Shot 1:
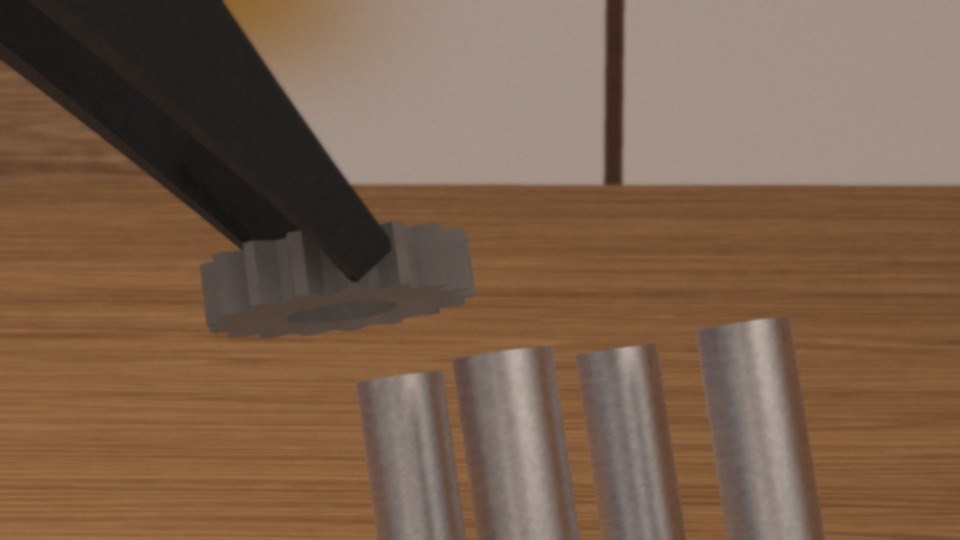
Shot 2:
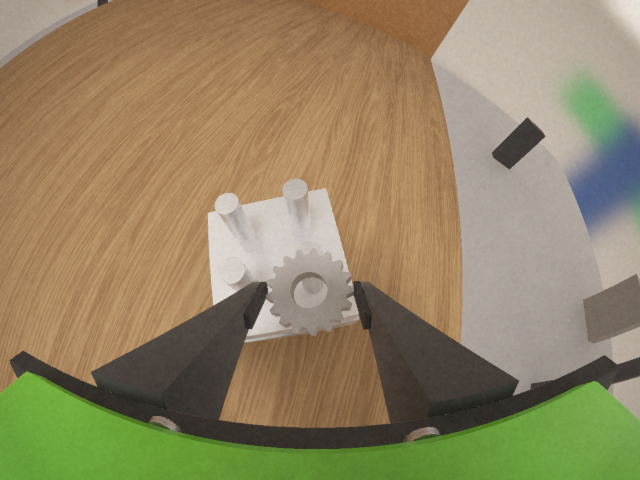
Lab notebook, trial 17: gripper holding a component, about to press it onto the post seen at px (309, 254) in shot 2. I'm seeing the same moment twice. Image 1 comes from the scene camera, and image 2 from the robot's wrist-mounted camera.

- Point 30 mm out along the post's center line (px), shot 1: [470, 130]
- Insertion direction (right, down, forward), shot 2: [0.00, 0.42, 0.91]
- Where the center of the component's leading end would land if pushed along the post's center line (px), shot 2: [311, 297]
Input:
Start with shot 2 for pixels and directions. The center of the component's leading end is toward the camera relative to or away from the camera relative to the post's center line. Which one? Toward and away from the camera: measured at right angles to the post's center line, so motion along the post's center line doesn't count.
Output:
Toward
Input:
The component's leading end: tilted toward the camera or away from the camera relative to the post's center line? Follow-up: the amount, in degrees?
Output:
Toward, 2°
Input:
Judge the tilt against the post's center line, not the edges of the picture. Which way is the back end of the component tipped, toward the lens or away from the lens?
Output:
Away from the lens
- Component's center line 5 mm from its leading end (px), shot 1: [337, 274]
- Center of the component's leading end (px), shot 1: [342, 312]
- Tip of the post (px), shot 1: [502, 353]
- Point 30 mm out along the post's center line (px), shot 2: [305, 225]
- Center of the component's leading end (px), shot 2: [311, 294]
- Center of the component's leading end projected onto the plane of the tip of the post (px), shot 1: [350, 372]
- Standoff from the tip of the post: 0.8 cm
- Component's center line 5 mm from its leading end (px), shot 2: [309, 291]
